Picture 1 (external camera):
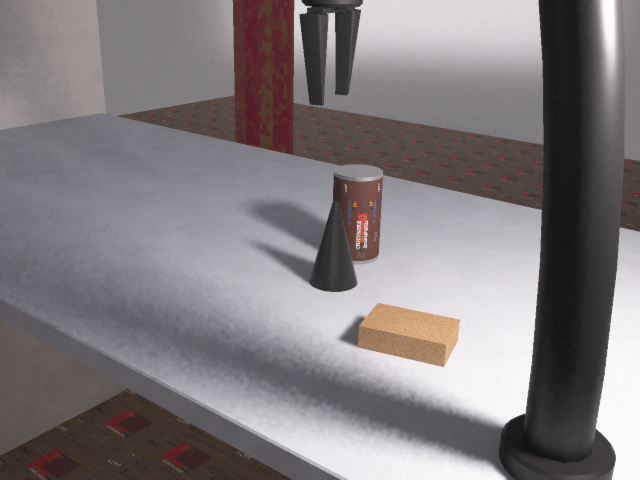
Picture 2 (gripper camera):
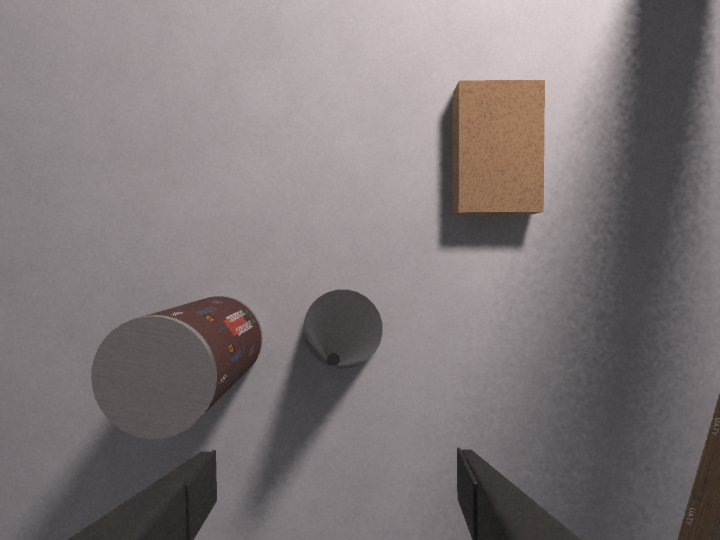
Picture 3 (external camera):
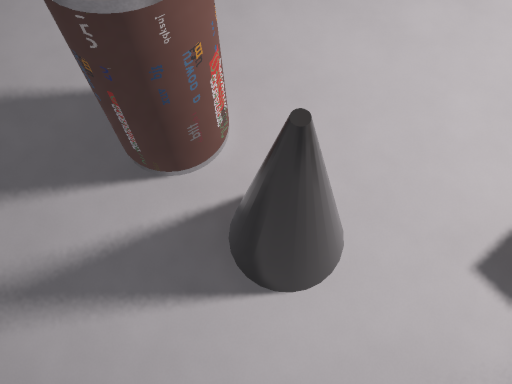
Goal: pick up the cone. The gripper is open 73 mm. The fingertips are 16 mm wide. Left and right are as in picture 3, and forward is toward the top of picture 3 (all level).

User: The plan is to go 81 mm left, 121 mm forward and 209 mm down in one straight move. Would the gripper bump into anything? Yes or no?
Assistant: Yes
